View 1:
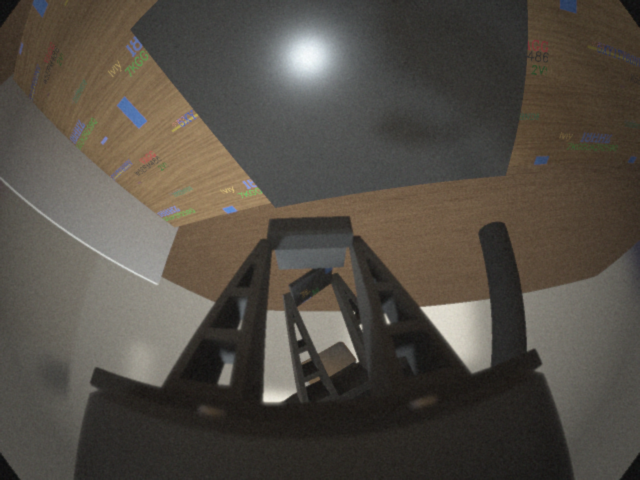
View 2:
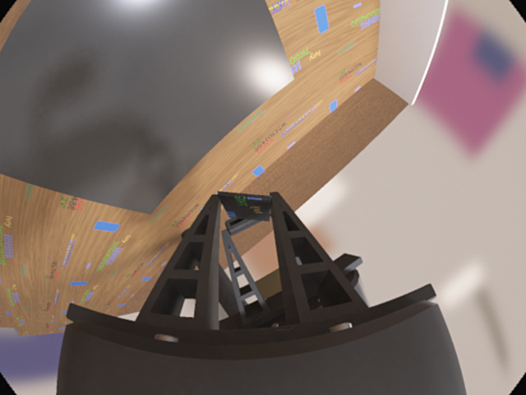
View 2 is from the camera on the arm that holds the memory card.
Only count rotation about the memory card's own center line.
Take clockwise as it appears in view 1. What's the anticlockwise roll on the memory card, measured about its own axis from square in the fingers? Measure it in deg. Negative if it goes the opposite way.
10
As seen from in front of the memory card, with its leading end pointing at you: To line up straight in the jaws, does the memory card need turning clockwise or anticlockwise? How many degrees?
Clockwise, 10°
